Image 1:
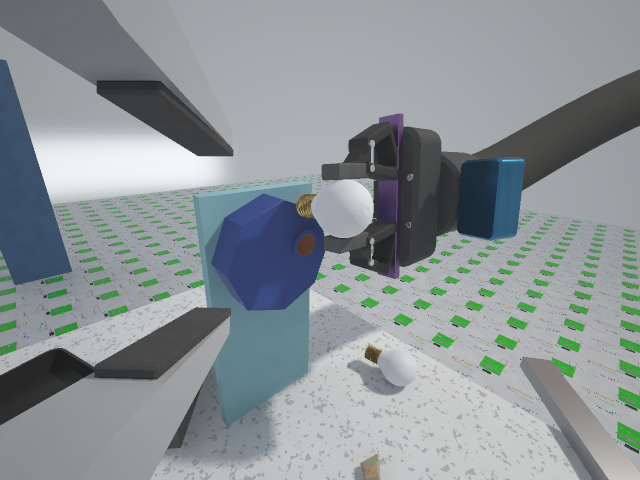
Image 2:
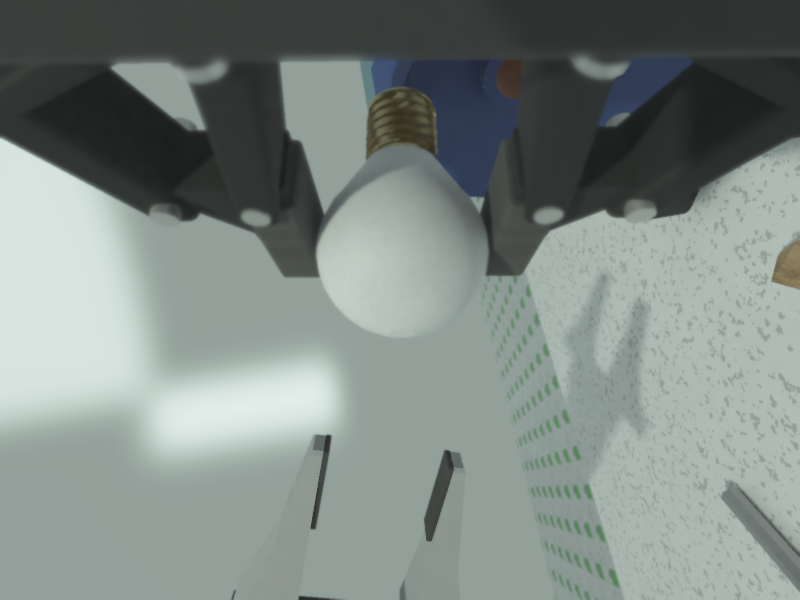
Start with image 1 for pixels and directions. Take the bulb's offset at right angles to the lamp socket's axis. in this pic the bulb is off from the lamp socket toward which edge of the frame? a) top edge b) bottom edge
a
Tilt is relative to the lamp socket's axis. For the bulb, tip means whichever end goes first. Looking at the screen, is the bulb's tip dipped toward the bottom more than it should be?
Yes
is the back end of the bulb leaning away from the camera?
no
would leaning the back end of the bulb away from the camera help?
yes
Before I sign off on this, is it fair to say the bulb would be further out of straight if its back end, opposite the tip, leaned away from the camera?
No
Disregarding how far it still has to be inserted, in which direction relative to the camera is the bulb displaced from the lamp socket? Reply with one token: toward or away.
toward
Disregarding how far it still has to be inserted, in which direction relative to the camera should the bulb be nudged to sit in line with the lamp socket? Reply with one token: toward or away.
away
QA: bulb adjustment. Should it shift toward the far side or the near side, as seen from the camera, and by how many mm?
Far side, 18.8 mm
